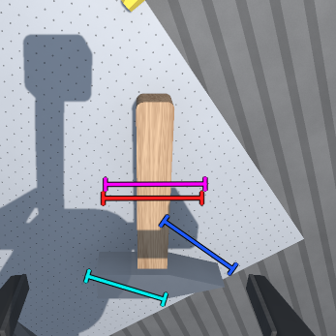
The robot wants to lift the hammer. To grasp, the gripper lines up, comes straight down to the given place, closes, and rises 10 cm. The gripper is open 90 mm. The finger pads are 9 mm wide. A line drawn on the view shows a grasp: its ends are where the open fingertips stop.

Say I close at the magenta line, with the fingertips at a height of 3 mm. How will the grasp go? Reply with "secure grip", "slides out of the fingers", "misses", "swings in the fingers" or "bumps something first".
swings in the fingers
